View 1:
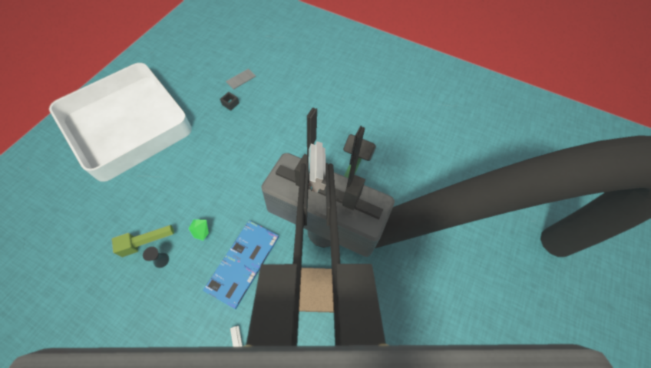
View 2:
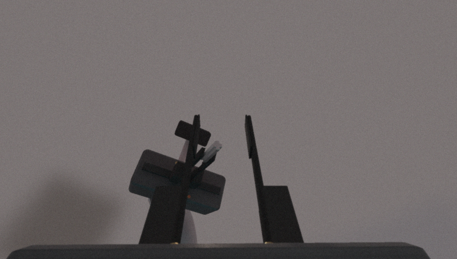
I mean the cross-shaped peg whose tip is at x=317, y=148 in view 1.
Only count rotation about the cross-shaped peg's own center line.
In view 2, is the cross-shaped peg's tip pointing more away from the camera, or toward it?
toward
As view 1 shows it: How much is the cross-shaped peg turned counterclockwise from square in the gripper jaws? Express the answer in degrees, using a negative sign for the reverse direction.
-19
